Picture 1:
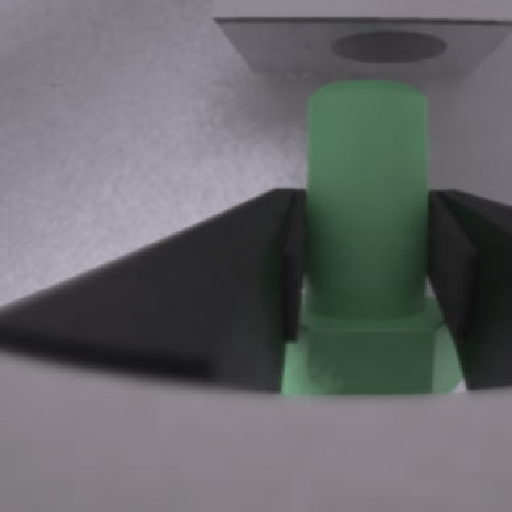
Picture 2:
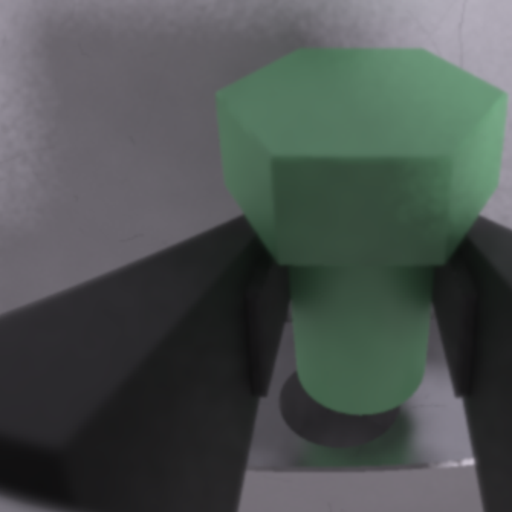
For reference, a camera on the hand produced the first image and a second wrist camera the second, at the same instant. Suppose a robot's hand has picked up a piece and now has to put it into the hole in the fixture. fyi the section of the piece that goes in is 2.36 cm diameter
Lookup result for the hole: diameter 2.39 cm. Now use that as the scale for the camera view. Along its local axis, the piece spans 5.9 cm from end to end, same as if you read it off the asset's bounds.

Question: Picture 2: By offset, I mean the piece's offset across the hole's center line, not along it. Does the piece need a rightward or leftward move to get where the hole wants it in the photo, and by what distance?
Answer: Leftward, 4.2 mm
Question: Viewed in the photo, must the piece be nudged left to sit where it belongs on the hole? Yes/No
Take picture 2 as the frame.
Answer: Yes
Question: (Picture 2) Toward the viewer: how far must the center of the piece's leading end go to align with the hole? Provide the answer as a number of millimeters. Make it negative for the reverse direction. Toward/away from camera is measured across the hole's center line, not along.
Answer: 0.3
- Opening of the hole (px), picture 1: (388, 48)
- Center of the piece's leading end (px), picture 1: (368, 90)
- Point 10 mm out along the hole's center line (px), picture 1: (389, 97)
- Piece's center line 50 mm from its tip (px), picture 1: (363, 342)
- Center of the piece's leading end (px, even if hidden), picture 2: (361, 372)
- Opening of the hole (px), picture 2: (339, 399)
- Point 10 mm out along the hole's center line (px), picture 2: (338, 369)
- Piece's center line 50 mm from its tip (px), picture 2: (361, 148)
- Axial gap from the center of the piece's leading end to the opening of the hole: 8.6 mm
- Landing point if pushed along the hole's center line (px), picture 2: (361, 398)
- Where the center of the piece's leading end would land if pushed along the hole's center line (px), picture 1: (368, 48)
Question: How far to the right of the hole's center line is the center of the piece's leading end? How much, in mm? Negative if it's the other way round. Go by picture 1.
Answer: -4.2
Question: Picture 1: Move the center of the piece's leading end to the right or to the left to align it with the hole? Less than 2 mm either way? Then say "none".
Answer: Right
